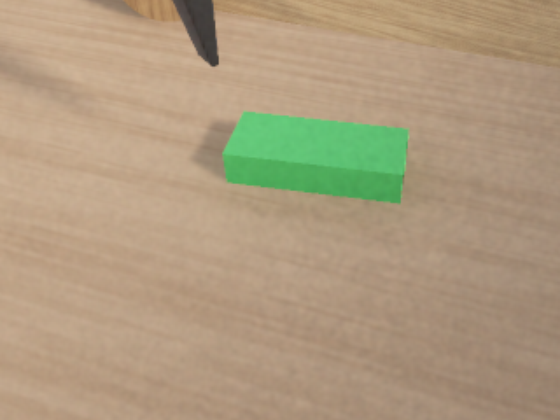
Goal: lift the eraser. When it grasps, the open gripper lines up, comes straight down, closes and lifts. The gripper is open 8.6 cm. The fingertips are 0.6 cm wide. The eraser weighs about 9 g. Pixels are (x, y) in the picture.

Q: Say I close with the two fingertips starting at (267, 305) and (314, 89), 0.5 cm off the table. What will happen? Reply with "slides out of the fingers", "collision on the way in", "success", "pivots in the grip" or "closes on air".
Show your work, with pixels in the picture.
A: Way in: clear.
The fingers overlap it by 0.6 cm from their tips.
Width at the pads: 2.0 cm
Once gripped, the pads press on it head-on.
Weight: about 9 g
Center of mass: (318, 155), 0.6 cm horizontally from the middle of where it's gripped
The pads can hold that.
Answer: success
